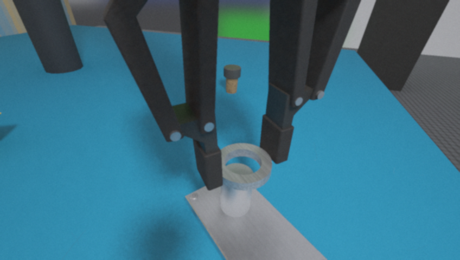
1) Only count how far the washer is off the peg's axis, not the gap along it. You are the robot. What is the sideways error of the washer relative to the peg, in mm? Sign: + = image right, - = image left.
+3 mm
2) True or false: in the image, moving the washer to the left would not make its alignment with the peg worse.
True
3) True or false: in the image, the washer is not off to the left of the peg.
True
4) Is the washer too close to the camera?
Yes.
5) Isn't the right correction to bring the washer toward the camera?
No
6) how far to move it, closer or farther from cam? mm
farther, 4 mm
